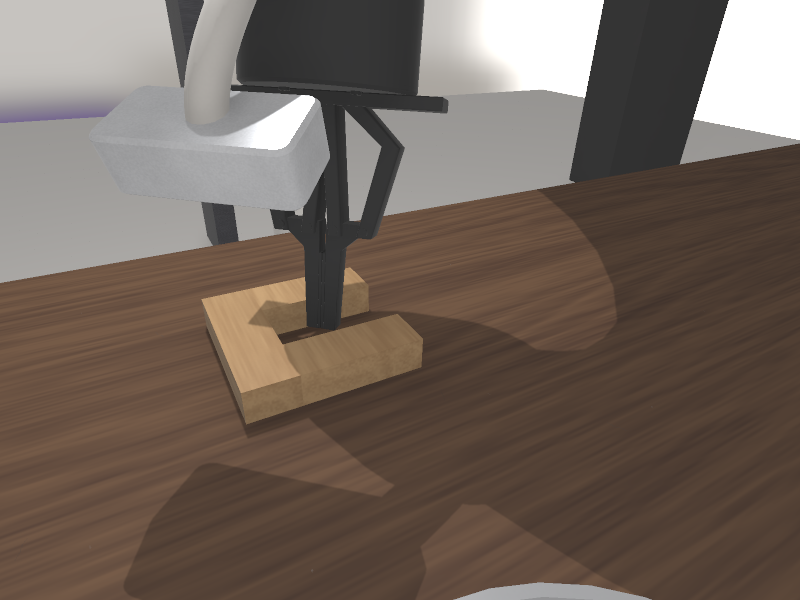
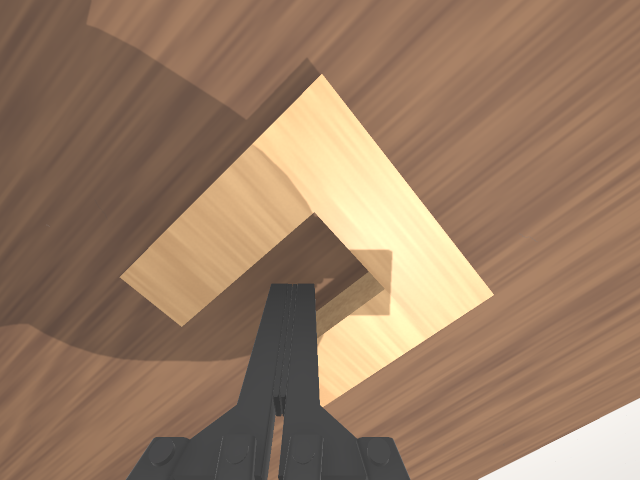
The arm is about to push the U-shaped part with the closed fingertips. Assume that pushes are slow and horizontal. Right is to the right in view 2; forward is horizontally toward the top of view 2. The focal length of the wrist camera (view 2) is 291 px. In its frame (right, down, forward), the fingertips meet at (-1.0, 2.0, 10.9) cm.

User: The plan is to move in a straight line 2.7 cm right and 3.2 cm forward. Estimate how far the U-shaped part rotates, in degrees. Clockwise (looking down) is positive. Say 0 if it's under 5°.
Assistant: 0
